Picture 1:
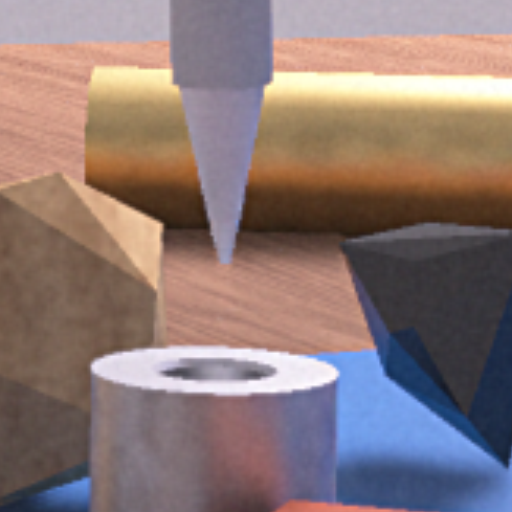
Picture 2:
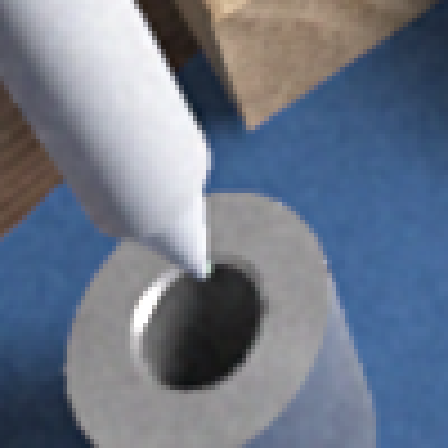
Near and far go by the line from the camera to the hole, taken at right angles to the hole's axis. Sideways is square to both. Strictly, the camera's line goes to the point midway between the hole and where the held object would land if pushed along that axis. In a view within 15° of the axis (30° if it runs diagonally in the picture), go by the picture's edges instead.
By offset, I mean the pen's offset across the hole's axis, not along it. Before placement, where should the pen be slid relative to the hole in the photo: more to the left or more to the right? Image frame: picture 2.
It should be slid more to the left.
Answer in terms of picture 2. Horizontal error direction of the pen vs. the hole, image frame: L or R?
R
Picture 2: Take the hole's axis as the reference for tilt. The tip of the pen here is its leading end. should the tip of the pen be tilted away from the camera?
yes
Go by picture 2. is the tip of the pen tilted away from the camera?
no
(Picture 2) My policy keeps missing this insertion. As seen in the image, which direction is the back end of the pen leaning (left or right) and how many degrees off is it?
Left, 2.6 degrees
